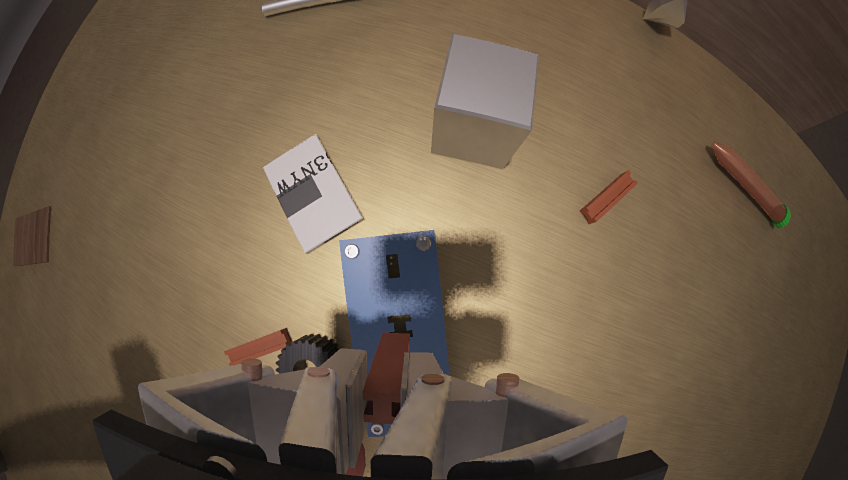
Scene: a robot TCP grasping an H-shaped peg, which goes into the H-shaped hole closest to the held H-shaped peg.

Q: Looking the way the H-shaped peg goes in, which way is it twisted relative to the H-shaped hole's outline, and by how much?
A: Clockwise, 8°
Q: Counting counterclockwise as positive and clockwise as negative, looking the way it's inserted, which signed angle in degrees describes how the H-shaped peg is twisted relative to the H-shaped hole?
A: -8°
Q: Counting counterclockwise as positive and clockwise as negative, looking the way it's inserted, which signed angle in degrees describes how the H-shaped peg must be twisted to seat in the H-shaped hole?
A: 8°
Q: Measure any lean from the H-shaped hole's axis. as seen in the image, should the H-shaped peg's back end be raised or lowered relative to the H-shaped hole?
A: it should be raised.
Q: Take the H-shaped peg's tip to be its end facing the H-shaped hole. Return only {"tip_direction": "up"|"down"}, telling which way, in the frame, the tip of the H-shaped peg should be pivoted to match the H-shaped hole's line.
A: {"tip_direction": "down"}
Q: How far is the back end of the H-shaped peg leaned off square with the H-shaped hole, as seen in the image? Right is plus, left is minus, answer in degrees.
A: -2°
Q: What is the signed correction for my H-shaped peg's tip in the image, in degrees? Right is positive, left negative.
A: -2°
